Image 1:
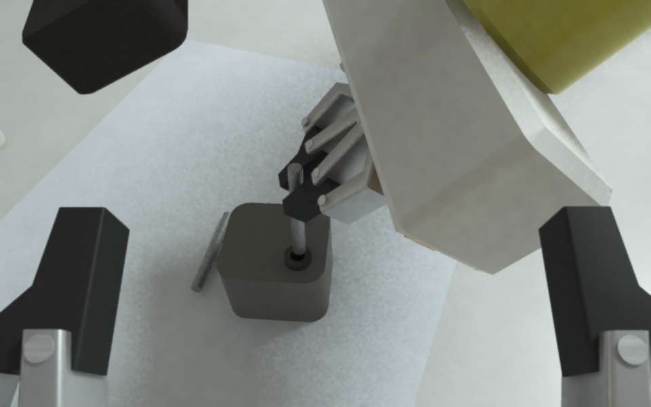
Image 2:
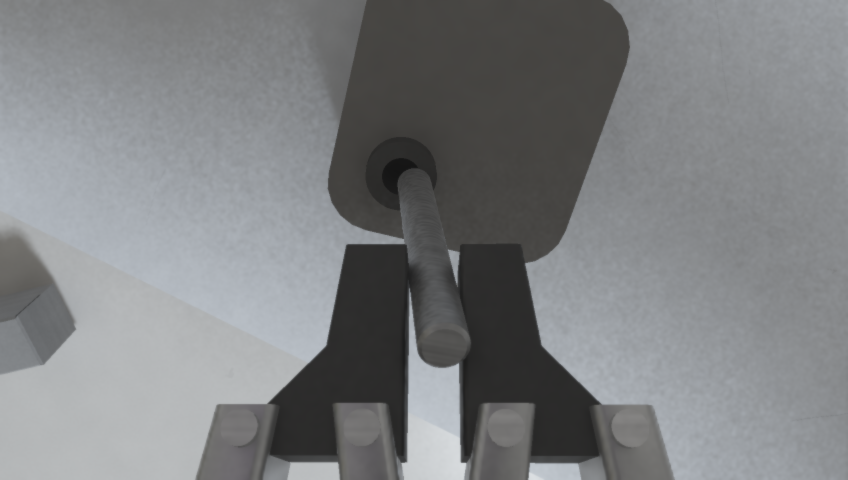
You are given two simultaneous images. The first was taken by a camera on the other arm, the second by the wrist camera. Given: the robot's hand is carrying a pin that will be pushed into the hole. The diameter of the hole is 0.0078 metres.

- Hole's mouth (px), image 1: (297, 255)
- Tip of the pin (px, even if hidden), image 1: (299, 250)
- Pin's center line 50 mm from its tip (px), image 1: (295, 181)
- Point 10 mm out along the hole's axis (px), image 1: (295, 243)
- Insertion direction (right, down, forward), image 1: [0.05, 0.65, 0.76]
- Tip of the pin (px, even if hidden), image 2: (414, 183)
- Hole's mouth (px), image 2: (401, 176)
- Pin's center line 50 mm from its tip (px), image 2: (437, 311)
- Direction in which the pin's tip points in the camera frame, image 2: [-0.08, -0.43, 0.90]
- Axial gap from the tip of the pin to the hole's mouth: 0.4 mm
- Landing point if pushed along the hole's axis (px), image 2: (414, 182)
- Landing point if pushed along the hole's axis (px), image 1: (299, 250)

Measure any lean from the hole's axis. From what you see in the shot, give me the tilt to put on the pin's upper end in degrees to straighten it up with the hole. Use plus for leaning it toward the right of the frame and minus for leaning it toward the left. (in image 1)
-3°

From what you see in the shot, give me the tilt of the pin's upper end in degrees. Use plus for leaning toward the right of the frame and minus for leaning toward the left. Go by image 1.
3°

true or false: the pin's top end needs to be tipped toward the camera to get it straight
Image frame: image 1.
true

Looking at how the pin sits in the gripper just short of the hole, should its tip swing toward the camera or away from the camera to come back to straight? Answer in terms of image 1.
Its tip should swing 3° away from the camera.

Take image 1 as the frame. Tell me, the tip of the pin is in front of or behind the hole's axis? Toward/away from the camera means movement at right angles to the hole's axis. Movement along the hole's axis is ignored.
Behind

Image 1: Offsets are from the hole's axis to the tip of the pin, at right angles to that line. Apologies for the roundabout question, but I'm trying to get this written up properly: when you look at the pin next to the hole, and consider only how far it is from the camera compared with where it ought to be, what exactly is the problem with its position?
It's too far from the camera

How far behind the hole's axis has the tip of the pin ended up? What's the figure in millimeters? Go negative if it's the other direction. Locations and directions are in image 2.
+1.3

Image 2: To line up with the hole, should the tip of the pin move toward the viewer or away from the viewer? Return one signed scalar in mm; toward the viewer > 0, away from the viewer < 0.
+1.3
